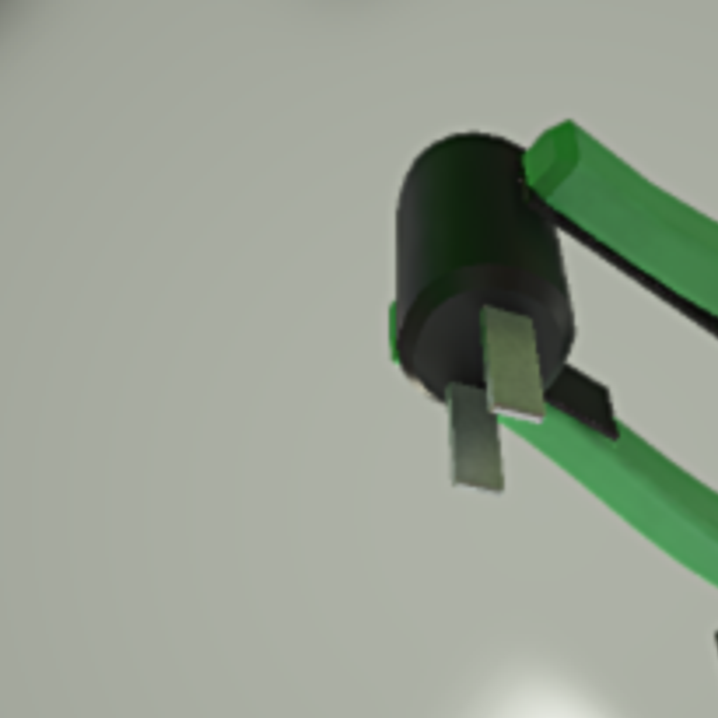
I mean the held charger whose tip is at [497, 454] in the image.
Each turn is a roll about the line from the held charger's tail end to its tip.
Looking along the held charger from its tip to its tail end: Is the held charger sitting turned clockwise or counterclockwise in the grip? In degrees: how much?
counterclockwise, 18 degrees
